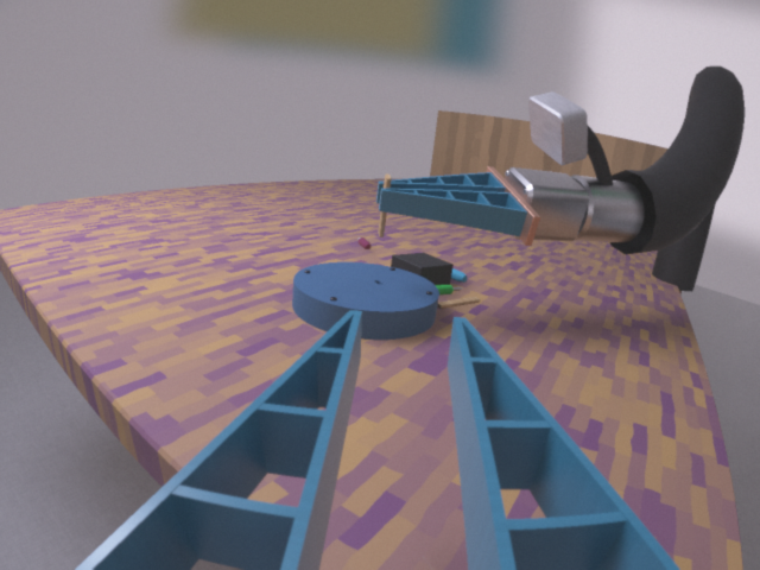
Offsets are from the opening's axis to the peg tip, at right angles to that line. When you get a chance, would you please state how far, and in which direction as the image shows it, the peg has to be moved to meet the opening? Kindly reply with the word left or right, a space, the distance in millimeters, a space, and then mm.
right 3 mm
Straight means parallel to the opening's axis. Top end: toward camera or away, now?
toward
